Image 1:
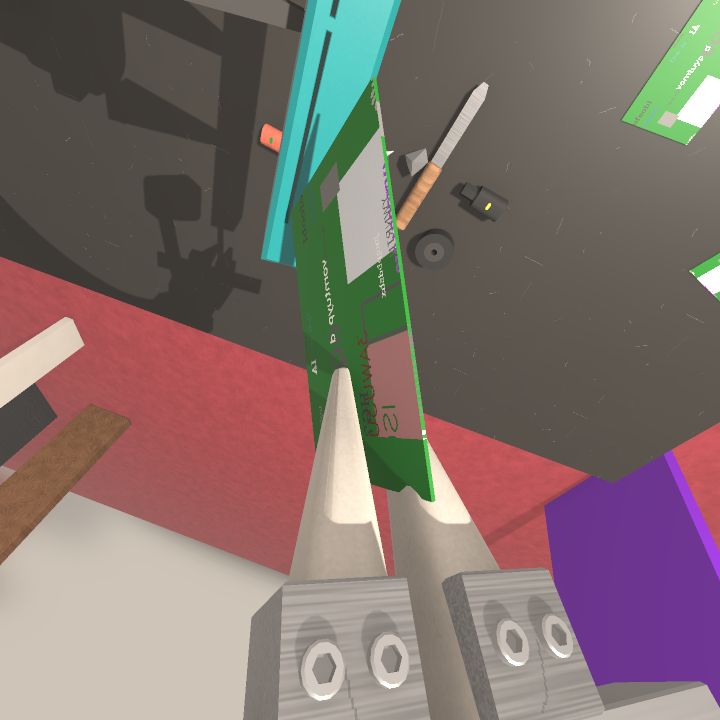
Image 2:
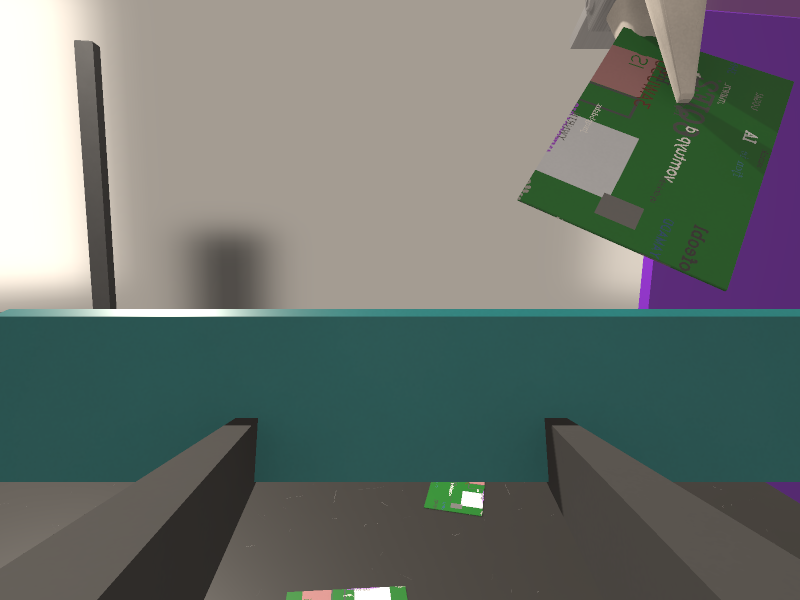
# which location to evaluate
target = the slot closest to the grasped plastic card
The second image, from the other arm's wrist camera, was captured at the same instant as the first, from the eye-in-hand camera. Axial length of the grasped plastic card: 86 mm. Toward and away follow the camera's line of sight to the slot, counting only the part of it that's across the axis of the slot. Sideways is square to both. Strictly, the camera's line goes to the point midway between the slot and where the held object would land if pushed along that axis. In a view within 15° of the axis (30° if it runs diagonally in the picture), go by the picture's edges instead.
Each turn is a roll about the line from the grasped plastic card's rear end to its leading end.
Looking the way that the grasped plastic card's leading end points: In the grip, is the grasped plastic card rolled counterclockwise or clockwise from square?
clockwise

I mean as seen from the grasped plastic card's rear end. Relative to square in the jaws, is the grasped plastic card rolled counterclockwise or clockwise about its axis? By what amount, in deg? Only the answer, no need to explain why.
clockwise, 9°

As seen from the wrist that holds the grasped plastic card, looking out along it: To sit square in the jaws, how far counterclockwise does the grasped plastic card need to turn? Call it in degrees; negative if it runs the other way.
9

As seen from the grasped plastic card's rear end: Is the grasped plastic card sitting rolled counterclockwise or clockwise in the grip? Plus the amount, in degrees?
clockwise, 9°
